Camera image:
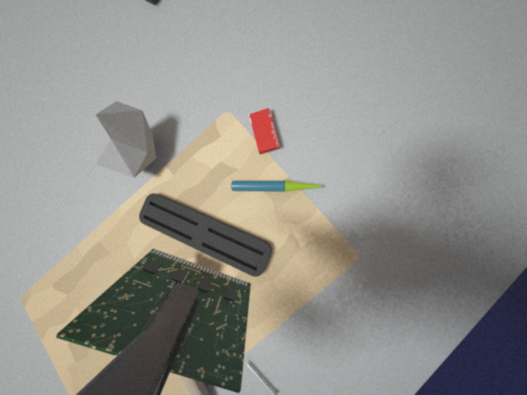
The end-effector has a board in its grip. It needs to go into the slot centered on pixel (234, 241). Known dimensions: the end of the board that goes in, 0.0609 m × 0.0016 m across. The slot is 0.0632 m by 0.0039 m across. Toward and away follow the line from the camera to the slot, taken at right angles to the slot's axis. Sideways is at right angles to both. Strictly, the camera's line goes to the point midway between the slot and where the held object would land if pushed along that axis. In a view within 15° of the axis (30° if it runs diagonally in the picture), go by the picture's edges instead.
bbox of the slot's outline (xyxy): [207, 227, 263, 255]
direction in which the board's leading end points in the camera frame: [0.00, -0.23, 0.97]
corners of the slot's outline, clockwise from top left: [208, 227], [263, 252], [262, 255], [207, 230]
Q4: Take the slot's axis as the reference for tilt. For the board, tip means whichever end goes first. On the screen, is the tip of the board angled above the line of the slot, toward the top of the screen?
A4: Yes
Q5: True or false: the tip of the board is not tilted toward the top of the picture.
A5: False
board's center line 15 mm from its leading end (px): [194, 283]
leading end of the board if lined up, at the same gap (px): [193, 257]
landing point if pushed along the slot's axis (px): [240, 247]
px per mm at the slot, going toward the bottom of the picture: 1.0
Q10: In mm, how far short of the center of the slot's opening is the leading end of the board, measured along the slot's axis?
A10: Unclear from this far: about 77 to 99 mm. A closer look would help.
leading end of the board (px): [202, 267]
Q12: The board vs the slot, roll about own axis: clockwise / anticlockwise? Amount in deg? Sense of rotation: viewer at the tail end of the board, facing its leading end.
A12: clockwise, 1.5 degrees
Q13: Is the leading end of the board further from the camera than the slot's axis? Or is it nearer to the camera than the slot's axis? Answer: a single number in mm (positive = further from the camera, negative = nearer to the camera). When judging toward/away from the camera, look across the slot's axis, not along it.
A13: -3
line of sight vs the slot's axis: 17.8 degrees
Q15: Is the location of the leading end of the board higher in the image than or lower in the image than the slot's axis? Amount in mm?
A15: lower, 8 mm
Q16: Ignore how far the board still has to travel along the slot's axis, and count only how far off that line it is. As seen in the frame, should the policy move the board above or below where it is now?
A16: Above
